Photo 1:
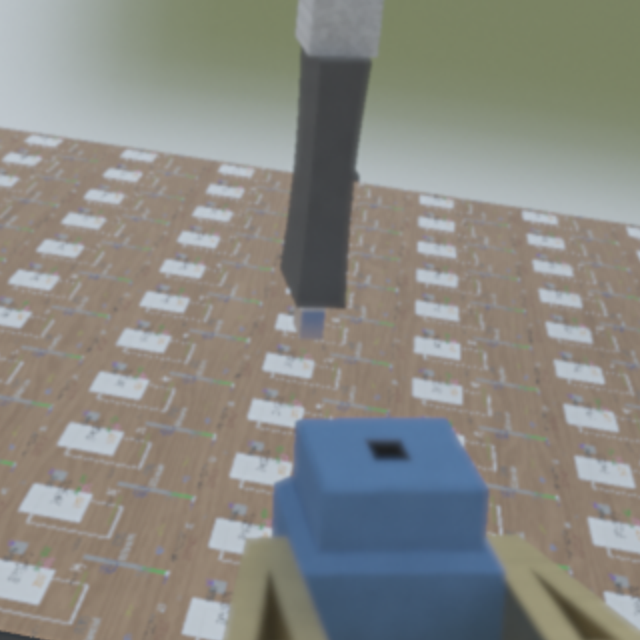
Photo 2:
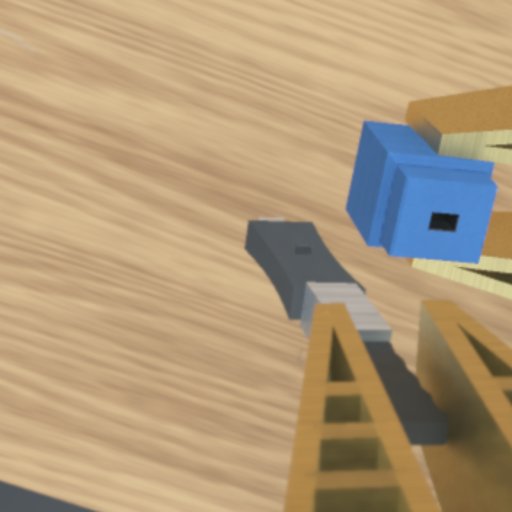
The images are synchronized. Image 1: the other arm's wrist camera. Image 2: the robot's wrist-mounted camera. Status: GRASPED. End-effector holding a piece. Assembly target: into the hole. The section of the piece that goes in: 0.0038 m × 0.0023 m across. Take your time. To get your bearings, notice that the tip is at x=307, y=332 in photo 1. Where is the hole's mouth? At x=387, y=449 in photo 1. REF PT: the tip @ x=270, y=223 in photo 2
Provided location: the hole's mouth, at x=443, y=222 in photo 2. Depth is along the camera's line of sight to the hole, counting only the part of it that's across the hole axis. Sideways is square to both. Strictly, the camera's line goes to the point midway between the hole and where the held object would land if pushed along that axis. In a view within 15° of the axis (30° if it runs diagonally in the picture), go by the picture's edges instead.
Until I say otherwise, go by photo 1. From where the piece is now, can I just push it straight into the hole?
Not yet. Tilt the piece's back end 3° left and 4° farther from the camera, pivoting on its tip. Move the piece 7.8 mm right and 27.0 mm closer to the camera. Then slide it straight in.

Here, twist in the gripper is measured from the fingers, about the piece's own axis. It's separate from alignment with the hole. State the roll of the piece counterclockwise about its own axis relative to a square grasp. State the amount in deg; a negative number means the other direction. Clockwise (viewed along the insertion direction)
-7
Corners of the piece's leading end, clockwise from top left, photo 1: x=292, y=324, x=315, y=324, x=322, y=340, x=299, y=339
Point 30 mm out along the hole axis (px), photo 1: x=408, y=104
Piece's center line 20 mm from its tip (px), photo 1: x=326, y=141
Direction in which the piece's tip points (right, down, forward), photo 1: [-0.03, 0.92, 0.38]
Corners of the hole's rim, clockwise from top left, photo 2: x=432, y=212, x=458, y=215, x=454, y=231, x=428, y=229
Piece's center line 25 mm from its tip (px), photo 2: x=318, y=291
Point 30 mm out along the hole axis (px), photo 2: x=510, y=309
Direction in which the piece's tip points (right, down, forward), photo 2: [-0.17, -0.34, 0.93]
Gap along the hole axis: 0.8 mm
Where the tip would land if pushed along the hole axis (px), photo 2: x=269, y=221
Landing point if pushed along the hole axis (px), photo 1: x=307, y=339

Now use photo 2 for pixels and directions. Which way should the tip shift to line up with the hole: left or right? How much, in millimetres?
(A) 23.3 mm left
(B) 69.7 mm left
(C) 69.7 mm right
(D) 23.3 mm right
D

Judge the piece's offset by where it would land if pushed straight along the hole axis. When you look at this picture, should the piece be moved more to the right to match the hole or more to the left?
right
